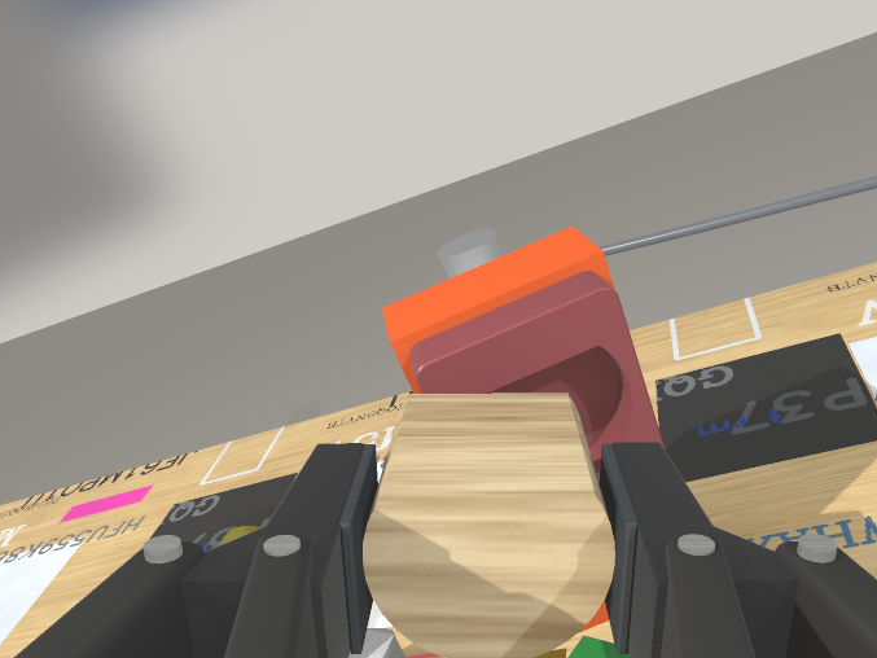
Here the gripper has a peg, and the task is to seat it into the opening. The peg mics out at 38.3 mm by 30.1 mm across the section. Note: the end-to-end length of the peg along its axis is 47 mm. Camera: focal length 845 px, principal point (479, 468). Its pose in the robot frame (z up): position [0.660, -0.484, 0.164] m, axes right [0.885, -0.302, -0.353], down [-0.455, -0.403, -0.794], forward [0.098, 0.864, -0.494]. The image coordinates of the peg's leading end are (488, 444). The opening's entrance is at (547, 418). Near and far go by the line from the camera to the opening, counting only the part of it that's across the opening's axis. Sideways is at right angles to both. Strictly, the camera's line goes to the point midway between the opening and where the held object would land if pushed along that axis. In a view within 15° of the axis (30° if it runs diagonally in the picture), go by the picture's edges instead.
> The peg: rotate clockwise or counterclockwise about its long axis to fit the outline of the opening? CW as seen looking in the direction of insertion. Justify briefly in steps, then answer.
Across its leading end, its midline runs from (394, 445) to (582, 444)
Matched to the opening, that would run from (402, 475) to (577, 412)
So it's rolled about 21° clockwise
Answer: Counterclockwise
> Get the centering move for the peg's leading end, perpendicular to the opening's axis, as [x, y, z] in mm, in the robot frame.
[14.0, -2.1, -7.9]
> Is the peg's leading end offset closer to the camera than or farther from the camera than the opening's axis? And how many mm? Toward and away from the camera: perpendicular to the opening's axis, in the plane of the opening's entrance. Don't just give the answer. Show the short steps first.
Leading end at (488, 444), opening at (547, 418)
Gap along the axis ≈ 15.4 mm
Pushed straight in, it lands at (476, 413)
Its miss has a component of 35.5 px closer to the camera
Scale that way ≈ 4.04 px/mm
Offset = 35.5 / 4.04 = 8.8 mm
Answer: 8.8 mm closer
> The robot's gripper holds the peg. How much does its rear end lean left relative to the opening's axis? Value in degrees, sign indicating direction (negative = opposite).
+7
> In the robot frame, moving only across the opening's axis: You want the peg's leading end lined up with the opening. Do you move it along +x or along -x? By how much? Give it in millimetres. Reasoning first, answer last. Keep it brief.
Move right ≈ 13.6 mm, along [0.99, -0.15, 0.06]
Move farther from the camera ≈ 8.8 mm, along [0.06, -0.01, -1.00]
x: 13.6 × 0.99 + 8.8 × 0.06 = 14.0 mm
Answer: 14.0 mm +x
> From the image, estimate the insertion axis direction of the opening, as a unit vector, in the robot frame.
[0.15, 0.99, 0.00]
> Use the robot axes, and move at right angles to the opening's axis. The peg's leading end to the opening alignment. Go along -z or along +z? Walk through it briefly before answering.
Move right ≈ 13.6 mm, along [0.99, -0.15, 0.06]
Move farther from the camera ≈ 8.8 mm, along [0.06, -0.01, -1.00]
z: 13.6 × 0.06 + 8.8 × -1.0 = -8.0 mm
Answer: -z
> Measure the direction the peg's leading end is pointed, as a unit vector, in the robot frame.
[0.28, 0.95, -0.14]
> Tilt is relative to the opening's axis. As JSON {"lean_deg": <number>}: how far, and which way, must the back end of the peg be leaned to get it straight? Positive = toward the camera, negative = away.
{"lean_deg": -8}
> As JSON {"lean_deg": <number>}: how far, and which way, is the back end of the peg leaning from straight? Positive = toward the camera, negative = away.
{"lean_deg": 8}
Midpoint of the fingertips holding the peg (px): (488, 501)
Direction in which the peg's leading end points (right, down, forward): [0.01, -0.40, 0.92]
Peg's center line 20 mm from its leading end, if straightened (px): (508, 493)
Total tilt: 11°
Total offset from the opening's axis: 16.2 mm
